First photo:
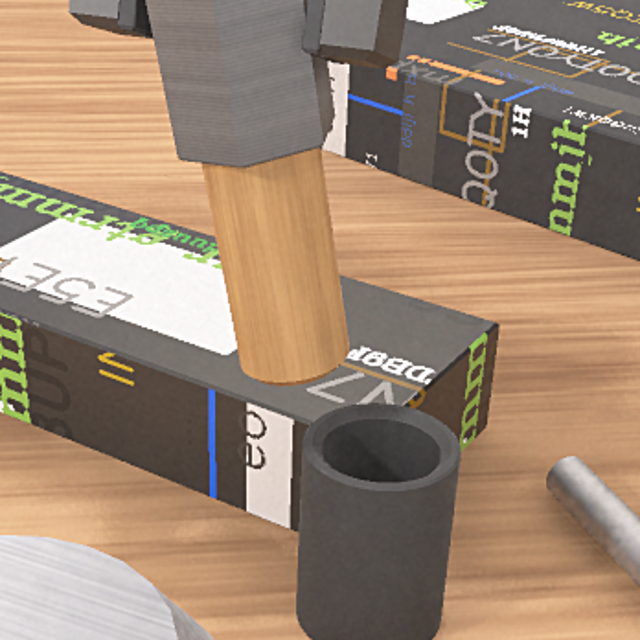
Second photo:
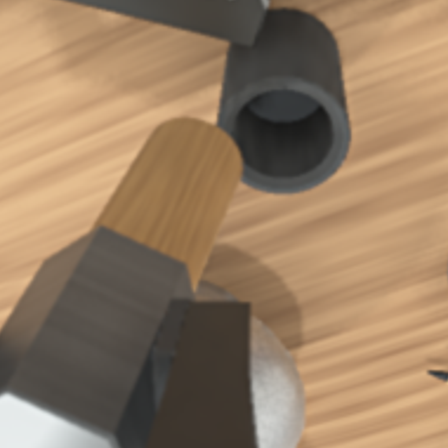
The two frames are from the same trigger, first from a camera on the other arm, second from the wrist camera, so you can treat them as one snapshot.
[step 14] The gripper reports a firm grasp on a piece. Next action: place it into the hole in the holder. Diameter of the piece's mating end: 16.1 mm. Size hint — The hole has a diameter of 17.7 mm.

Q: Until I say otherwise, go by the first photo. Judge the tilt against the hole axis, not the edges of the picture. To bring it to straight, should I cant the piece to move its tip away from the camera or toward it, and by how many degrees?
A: Tip away from the camera, 2°

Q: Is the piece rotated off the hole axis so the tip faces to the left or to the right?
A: Right

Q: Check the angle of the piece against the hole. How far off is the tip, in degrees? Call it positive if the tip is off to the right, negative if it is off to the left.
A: +11°
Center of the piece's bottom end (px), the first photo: (296, 363)
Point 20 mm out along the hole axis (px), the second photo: (283, 205)

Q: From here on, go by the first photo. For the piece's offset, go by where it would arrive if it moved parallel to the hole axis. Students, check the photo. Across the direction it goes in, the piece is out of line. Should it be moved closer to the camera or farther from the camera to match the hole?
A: Closer

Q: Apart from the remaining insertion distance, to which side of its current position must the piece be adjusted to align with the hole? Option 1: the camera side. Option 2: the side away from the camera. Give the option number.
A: 1
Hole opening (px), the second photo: (282, 138)
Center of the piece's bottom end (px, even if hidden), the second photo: (195, 157)
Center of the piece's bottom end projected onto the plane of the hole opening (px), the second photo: (200, 128)
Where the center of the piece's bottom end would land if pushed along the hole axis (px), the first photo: (294, 419)
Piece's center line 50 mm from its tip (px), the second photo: (79, 386)
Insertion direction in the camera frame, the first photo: [-0.03, 0.82, 0.56]
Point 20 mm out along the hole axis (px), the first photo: (391, 322)
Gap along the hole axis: 9.5 mm
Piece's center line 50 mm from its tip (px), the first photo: (237, 15)
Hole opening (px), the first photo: (381, 443)
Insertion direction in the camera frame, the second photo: [-0.06, -0.53, 0.84]

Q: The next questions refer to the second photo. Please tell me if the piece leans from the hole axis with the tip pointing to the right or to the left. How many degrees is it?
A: Right, 11 degrees

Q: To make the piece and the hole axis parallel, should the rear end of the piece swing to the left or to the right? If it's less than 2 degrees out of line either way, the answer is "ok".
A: Right
